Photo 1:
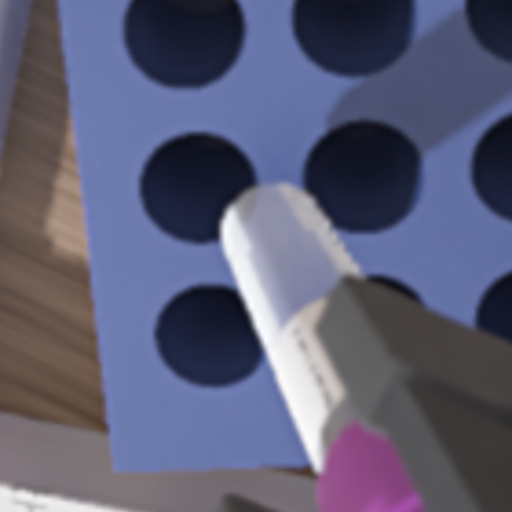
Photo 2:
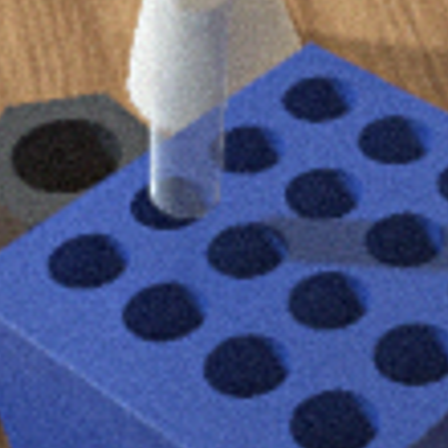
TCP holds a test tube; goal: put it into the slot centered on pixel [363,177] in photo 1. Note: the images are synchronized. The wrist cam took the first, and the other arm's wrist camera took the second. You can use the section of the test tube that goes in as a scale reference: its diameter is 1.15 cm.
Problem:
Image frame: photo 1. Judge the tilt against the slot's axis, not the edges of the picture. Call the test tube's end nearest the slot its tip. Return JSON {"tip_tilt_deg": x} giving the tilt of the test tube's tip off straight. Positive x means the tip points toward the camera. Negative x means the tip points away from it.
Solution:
{"tip_tilt_deg": -5}
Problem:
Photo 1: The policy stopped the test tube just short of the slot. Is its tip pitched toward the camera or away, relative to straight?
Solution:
Its tip is pitched away from the camera.
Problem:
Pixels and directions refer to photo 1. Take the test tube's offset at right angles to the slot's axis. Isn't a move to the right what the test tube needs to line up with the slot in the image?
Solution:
Yes
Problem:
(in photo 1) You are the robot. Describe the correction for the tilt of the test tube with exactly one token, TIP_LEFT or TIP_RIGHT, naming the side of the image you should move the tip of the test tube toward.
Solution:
TIP_RIGHT
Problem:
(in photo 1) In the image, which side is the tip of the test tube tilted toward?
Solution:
Left
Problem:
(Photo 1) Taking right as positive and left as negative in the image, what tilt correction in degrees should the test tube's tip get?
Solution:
9°
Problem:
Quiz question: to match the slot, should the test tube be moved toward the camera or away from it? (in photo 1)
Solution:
Toward it
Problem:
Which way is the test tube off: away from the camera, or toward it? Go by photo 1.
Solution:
away
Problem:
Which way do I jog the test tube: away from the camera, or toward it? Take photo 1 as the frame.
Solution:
toward
